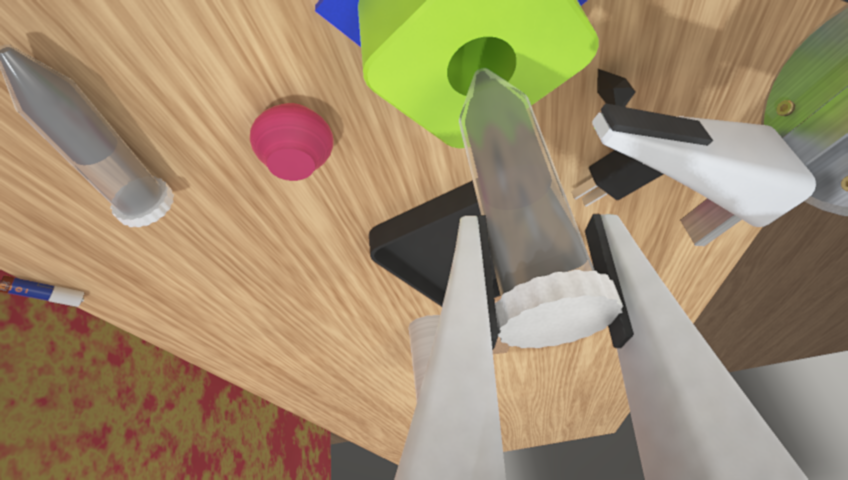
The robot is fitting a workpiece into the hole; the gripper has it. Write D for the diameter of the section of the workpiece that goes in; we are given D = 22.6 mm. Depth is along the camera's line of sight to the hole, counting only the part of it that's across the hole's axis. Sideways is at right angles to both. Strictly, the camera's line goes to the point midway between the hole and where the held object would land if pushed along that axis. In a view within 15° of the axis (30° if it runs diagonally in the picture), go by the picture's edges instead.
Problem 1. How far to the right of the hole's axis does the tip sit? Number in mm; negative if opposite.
-0.6
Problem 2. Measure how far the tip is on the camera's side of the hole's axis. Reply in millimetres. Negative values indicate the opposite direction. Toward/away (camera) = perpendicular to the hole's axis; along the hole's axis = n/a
-0.1
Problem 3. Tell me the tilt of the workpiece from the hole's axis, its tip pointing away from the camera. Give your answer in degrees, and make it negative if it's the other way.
0
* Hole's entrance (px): [481, 68]
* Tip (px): [482, 75]
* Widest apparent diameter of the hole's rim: 72 px
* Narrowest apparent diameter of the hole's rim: 57 px
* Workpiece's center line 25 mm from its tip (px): [497, 126]
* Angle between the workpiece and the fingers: 7°
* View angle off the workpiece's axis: 39°
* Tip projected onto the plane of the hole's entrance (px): [480, 69]
